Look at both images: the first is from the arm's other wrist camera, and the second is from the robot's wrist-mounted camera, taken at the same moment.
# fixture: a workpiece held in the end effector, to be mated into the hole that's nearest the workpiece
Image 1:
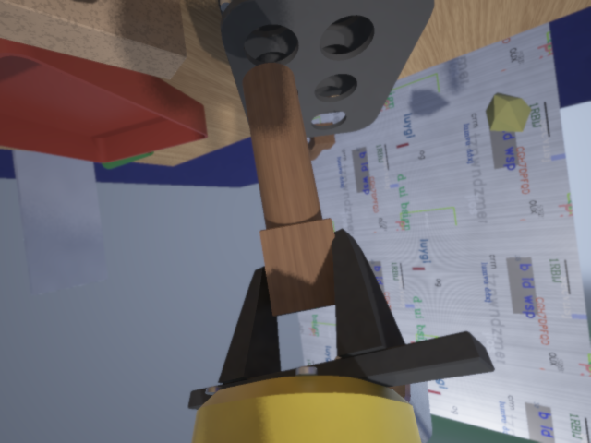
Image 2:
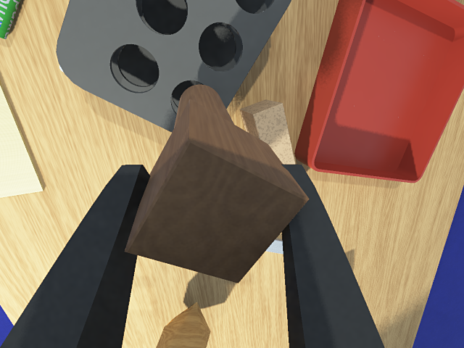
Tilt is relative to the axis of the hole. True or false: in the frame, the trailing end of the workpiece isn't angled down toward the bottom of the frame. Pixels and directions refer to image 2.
True
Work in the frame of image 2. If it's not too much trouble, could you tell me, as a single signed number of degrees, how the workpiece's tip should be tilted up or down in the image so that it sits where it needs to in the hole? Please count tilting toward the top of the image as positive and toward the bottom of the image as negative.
+1.9°
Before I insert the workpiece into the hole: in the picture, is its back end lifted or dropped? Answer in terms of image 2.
Lifted
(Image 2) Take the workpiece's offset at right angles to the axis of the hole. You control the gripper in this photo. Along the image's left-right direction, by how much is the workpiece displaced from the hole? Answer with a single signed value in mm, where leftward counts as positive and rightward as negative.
-4.6 mm
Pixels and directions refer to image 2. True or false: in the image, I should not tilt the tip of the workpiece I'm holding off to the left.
False
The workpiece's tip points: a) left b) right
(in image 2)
b
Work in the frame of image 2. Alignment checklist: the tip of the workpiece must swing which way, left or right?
left
